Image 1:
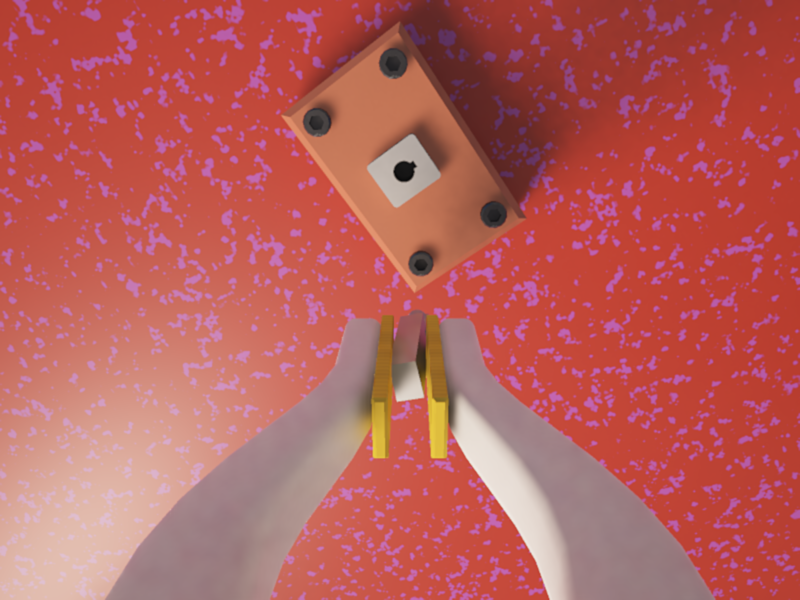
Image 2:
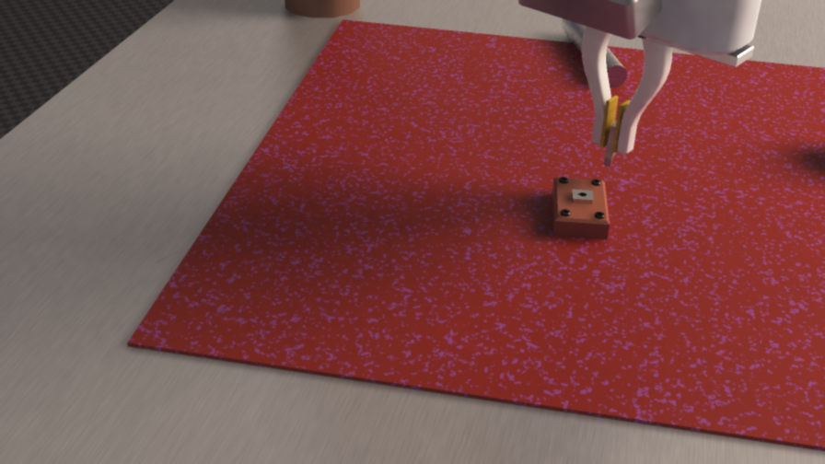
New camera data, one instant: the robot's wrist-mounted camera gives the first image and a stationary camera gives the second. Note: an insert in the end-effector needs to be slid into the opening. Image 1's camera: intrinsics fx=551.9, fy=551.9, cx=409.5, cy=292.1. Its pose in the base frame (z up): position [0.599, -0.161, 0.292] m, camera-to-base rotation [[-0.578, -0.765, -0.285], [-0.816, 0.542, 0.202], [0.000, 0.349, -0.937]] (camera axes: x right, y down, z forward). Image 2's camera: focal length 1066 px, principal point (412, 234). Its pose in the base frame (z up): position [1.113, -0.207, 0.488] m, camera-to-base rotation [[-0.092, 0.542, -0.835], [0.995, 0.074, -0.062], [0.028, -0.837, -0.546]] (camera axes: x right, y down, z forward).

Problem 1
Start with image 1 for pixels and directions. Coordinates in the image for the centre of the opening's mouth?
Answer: (403, 171)
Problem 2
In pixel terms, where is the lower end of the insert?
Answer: (417, 316)
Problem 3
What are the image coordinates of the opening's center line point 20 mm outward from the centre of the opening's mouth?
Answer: (402, 188)
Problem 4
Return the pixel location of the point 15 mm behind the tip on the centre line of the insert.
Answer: (412, 347)
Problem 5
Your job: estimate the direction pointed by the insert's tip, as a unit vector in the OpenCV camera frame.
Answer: [0.08, -0.34, 0.94]
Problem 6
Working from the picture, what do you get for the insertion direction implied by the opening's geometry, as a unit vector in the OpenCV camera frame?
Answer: [0.00, -0.35, 0.94]
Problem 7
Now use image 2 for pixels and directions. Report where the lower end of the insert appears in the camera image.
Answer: (607, 165)
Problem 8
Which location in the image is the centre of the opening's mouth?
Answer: (582, 194)
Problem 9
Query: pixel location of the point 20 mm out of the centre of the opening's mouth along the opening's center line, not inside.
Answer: (586, 163)
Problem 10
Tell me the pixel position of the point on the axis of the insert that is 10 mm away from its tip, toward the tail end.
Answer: (610, 151)
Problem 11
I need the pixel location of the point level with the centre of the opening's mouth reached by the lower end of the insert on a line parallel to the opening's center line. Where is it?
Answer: (606, 173)
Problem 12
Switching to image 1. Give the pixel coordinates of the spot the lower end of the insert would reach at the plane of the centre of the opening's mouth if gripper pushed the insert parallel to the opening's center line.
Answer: (417, 306)
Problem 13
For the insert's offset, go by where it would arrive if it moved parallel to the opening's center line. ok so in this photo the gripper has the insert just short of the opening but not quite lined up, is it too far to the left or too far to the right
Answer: too far to the right
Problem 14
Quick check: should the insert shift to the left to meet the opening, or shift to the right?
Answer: It should shift to the left.
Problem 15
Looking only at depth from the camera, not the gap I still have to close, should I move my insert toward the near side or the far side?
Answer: Toward the near side.
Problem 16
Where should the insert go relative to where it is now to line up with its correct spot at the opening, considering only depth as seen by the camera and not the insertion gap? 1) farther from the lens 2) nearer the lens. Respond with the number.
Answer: 2
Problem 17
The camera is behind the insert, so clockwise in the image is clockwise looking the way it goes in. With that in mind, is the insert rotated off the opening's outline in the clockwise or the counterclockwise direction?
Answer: It's rotated off in the clockwise direction.
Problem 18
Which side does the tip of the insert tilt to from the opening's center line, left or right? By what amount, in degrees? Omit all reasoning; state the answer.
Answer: 5° right
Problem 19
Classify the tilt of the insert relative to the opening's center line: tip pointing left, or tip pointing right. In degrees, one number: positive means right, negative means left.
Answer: 5
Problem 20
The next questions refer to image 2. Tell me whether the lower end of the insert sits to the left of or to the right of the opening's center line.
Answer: Right
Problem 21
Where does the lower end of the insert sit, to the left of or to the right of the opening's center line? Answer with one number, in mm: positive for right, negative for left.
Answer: 11.6
